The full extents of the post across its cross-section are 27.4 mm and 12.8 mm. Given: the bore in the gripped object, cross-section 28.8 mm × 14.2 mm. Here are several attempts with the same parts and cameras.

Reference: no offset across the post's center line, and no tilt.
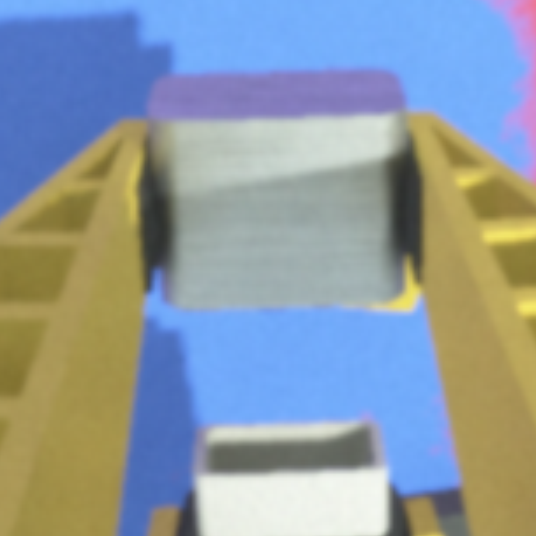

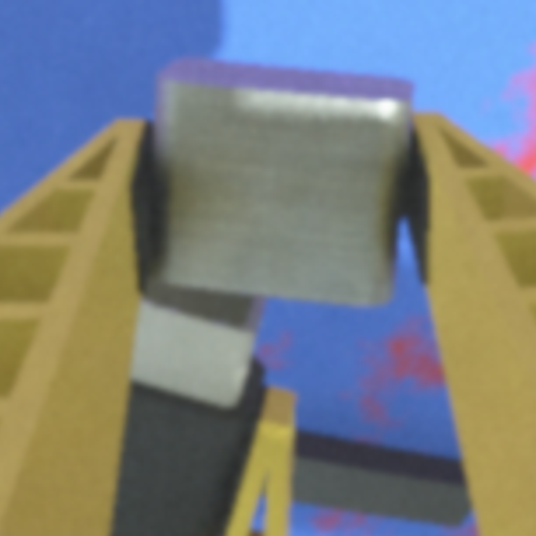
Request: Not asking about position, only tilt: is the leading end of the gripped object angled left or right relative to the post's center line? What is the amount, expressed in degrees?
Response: Right, 10°
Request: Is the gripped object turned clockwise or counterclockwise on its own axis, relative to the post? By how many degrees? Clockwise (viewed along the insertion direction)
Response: Clockwise, 1°
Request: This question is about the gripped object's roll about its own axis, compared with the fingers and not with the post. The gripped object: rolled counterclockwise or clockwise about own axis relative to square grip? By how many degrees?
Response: Clockwise, 8°
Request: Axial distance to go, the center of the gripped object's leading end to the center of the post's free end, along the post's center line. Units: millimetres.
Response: 8.8 mm

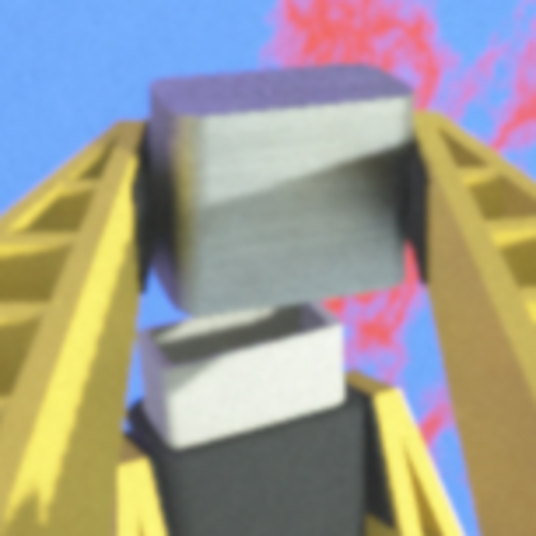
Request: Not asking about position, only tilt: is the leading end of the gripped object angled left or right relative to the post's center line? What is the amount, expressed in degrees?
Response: Left, 4°
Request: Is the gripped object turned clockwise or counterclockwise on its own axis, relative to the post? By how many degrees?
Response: Clockwise, 5°
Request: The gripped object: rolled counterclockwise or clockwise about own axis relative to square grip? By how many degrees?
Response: Counterclockwise, 19°
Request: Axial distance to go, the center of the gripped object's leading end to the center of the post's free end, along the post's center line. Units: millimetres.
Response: 11.3 mm

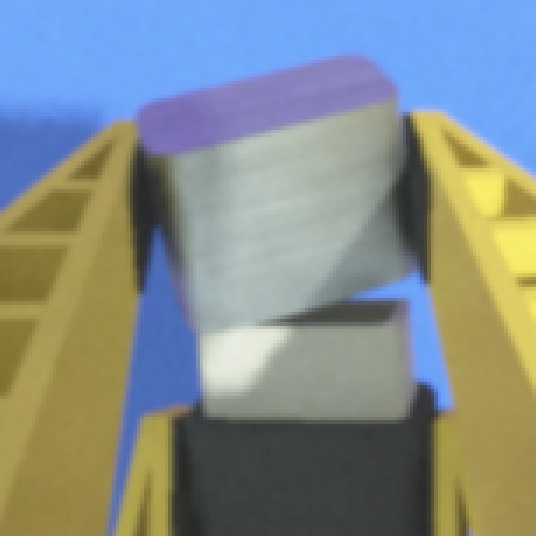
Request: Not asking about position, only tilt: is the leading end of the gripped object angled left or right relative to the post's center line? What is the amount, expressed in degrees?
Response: Right, 5°
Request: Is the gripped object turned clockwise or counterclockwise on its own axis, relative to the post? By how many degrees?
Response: Counterclockwise, 27°
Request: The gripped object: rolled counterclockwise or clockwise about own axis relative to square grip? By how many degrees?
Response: Counterclockwise, 15°
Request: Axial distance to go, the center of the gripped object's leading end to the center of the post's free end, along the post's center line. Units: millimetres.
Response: 4.4 mm

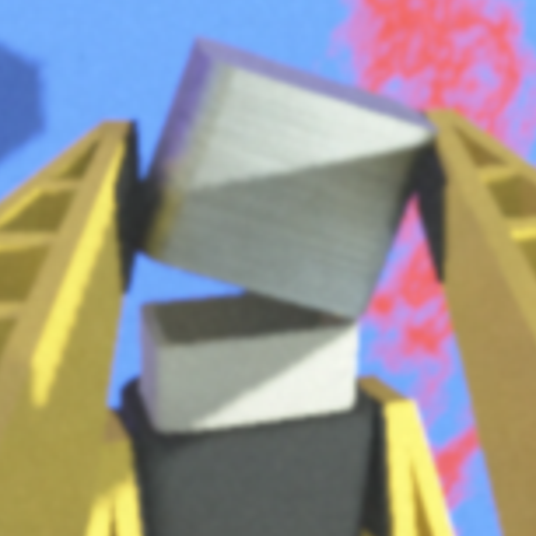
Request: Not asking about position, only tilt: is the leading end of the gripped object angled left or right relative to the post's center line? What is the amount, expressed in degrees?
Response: Left, 18°
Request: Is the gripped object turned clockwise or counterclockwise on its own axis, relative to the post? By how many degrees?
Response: Clockwise, 8°
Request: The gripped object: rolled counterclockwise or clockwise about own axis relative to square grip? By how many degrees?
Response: Counterclockwise, 10°
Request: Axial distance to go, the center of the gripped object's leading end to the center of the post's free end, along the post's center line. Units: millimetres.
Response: 5.8 mm

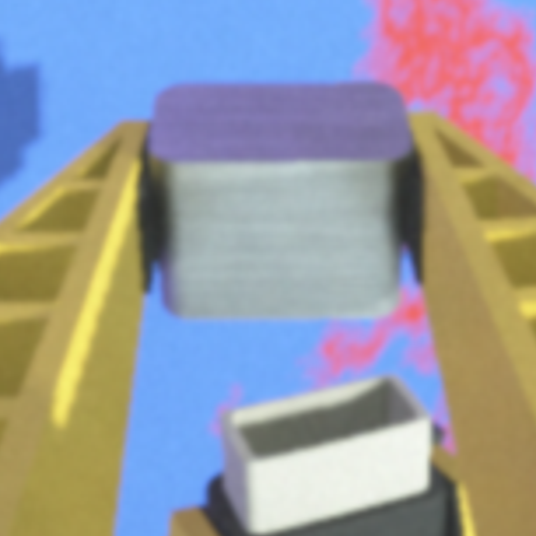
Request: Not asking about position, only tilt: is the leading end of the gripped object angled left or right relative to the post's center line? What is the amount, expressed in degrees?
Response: Left, 1°
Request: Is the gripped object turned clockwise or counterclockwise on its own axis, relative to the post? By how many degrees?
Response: Clockwise, 19°
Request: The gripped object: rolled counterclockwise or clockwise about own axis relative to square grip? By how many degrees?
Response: 0°
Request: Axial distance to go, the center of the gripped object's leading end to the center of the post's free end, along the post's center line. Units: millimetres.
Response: 18.2 mm

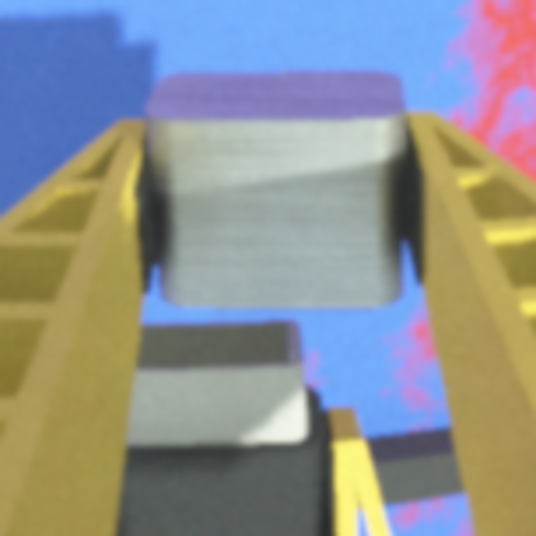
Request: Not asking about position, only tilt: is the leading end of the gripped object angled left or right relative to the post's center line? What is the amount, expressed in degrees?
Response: 0°
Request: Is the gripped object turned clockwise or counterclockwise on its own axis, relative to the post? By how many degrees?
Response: Clockwise, 5°
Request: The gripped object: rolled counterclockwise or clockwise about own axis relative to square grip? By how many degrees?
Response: Clockwise, 4°
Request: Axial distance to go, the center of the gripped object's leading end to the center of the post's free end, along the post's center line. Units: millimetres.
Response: 12.6 mm
